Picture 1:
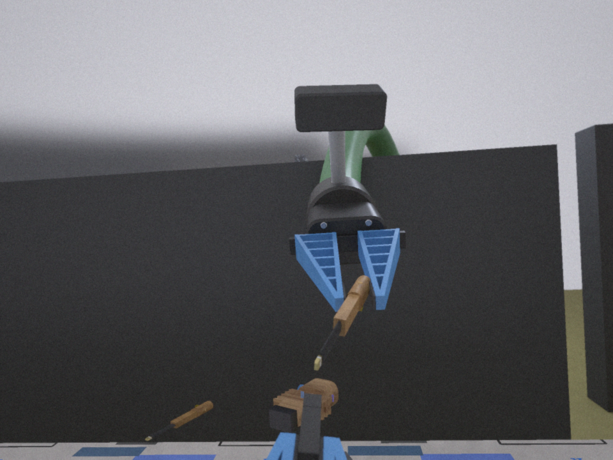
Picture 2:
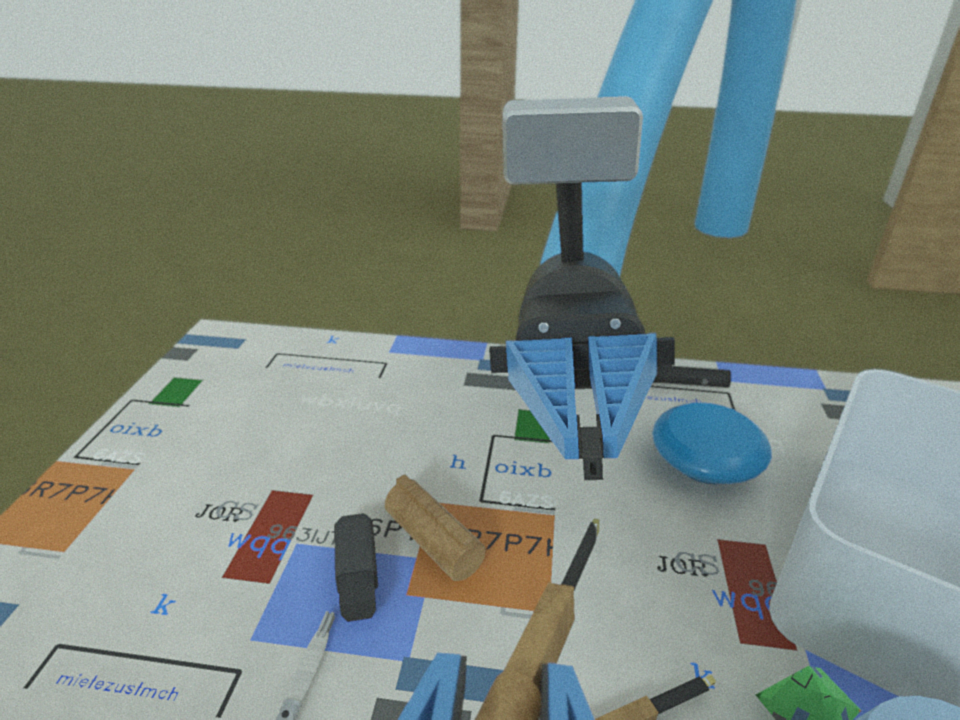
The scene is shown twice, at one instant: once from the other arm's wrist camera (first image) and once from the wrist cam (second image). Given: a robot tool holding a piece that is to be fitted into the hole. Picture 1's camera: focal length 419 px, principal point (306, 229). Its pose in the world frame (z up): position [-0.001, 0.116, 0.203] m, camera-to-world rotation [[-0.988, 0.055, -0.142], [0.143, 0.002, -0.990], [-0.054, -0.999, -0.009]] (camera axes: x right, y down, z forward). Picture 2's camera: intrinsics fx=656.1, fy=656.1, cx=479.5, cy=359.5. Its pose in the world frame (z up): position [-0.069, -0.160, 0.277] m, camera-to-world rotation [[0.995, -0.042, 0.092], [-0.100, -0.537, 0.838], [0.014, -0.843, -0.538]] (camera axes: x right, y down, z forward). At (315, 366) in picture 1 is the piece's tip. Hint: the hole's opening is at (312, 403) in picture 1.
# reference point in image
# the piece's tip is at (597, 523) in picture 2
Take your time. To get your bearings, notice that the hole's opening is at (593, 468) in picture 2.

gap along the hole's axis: 24.9 mm
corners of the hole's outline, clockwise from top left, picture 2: (589, 462), (596, 462), (596, 474), (590, 475)

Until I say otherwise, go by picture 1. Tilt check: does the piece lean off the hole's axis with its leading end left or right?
left

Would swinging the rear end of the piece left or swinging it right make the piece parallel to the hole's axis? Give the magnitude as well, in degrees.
left, 16 degrees
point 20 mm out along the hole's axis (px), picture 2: (596, 501)

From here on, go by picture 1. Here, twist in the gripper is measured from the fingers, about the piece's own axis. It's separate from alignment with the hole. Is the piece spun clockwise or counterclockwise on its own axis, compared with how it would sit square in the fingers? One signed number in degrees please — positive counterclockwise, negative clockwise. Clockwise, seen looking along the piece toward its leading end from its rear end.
7
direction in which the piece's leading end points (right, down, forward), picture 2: [0.39, -0.29, 0.87]
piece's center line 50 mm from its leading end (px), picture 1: (348, 311)
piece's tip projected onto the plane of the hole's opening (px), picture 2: (592, 480)
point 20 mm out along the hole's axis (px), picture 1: (315, 366)
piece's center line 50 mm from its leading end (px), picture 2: (537, 653)

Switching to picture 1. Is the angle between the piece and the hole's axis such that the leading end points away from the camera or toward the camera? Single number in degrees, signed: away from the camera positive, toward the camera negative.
-1

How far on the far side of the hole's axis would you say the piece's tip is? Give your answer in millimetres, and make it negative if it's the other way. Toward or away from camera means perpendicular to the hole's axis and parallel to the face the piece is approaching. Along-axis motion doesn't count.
3.8
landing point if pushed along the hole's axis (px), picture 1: (312, 413)
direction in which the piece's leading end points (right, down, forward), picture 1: [-0.34, 0.25, -0.91]
